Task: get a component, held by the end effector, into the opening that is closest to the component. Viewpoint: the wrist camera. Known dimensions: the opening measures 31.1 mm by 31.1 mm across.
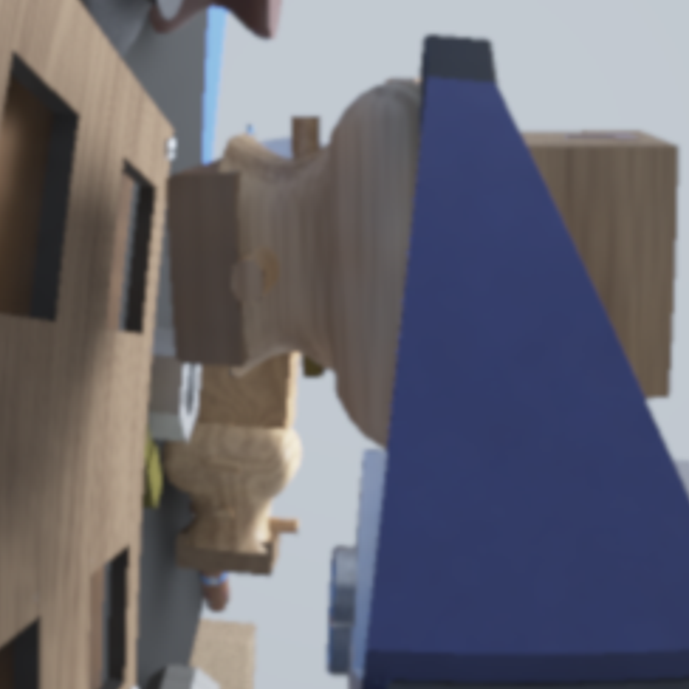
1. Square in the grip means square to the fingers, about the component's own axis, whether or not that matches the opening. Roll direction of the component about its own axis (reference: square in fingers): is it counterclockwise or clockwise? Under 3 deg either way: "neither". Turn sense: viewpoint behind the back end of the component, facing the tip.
clockwise
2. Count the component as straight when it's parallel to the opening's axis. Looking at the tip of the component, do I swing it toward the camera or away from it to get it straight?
Toward
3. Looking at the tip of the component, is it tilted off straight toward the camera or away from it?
Away
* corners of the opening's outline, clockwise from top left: (123, 155), (157, 187), (143, 334), (105, 329)
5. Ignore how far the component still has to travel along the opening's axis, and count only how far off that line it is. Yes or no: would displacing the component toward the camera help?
No
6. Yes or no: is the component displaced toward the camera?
Yes
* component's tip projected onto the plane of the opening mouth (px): (111, 245)
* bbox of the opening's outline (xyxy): [105, 155, 157, 334]
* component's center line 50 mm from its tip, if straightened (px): (485, 274)
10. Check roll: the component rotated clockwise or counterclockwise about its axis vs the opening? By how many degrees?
counterclockwise, 17.7 deg
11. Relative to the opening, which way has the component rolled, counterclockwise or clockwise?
counterclockwise
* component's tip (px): (196, 252)
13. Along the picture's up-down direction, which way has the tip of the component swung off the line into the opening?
Downward
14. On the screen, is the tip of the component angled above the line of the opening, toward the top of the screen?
No
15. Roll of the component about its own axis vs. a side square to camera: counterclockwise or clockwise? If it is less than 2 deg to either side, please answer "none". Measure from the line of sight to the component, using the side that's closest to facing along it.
counterclockwise
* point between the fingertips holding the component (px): (432, 234)
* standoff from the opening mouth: 15.3 mm
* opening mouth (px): (133, 251)
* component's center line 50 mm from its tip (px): (488, 254)
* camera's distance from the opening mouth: 18.6 cm
